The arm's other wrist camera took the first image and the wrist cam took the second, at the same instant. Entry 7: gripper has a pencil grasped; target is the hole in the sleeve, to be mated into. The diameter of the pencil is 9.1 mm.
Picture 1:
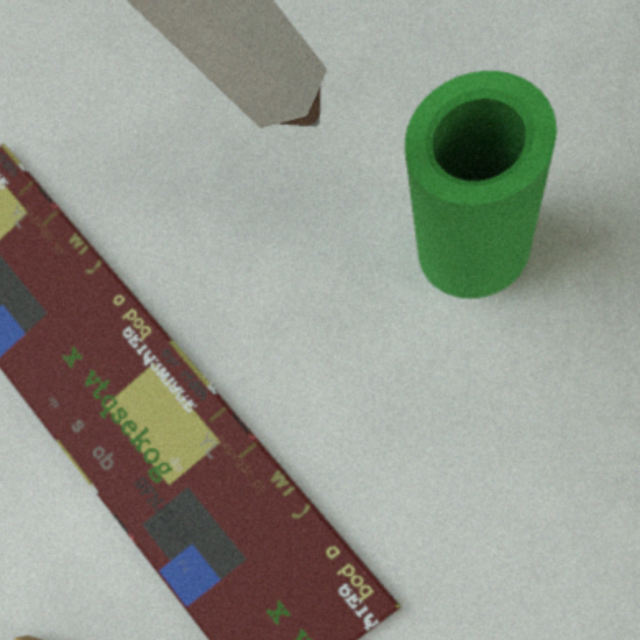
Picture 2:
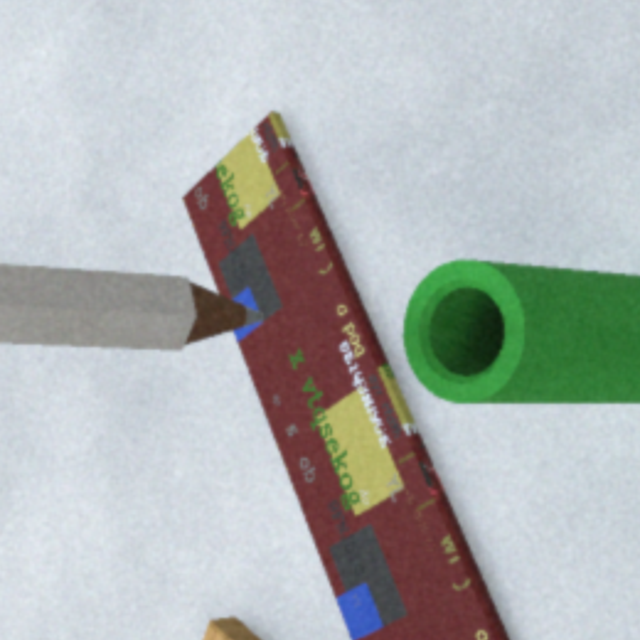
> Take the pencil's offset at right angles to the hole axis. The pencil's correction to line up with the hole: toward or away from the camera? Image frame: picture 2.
Toward
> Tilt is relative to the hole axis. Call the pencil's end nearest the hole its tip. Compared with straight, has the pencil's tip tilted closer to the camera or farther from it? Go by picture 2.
Closer to the camera.
